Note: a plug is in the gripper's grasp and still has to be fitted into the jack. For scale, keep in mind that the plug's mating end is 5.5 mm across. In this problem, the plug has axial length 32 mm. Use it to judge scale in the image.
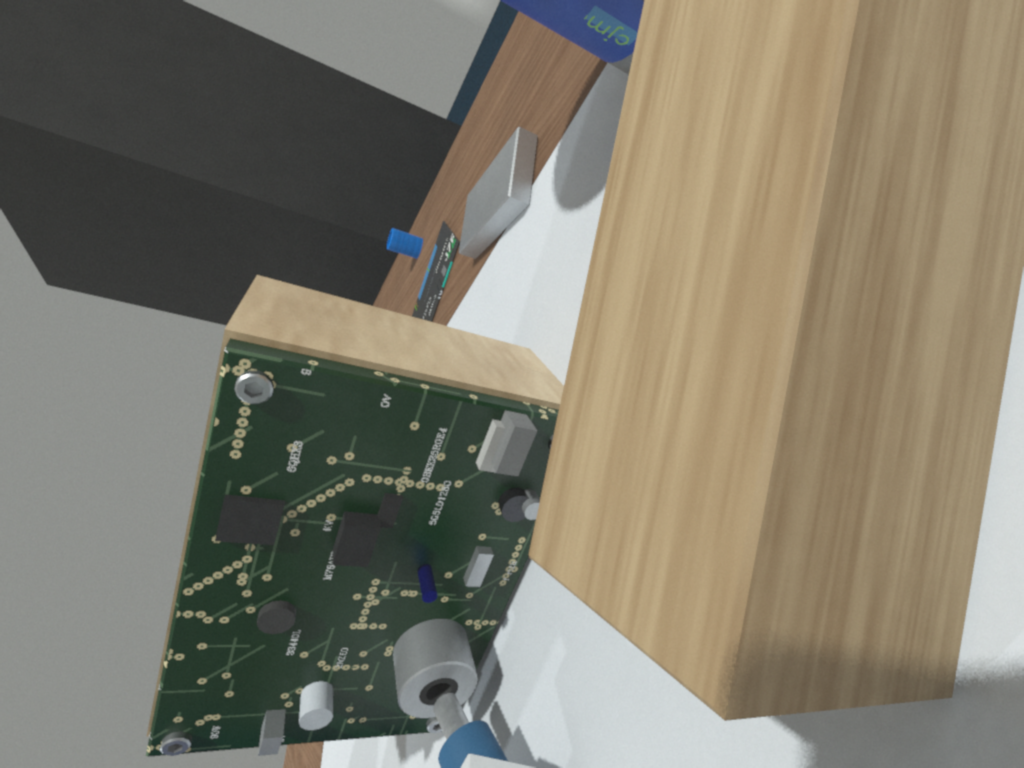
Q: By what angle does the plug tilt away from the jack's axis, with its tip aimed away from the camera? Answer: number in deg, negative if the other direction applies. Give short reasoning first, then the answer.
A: Tip at [443, 700]
10 mm back along its center line: [462, 740]
If it were straight, that would be at [452, 747]
The difference has a component of 1.5 px nearer to the camera
At about 2.83 px/mm, that's 1.5 / 2.83 = 0.5 mm
Its tail end leans asin(0.5 / 10) = 3° that way, so its tip points further from the camera
Answer: 3
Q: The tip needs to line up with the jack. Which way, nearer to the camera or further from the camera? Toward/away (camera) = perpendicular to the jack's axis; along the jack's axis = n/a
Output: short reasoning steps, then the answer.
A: Tip at [443, 700], jack at [438, 691]
Gap along the axis ≈ 2.7 mm
Pushed straight in, it lands at [441, 689]
Its miss has a component of 1.8 px nearer to the camera
Scale that way ≈ 2.78 px/mm
Offset = 1.8 / 2.78 = 0.6 mm
Answer: Further
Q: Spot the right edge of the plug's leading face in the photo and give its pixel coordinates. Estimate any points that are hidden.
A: [451, 696]
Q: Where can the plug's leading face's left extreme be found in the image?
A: [435, 705]
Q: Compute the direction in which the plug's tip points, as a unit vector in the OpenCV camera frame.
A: [-0.52, -0.31, 0.80]
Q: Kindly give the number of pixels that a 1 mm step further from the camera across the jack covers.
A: 2.8
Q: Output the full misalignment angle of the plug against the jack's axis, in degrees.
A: 14
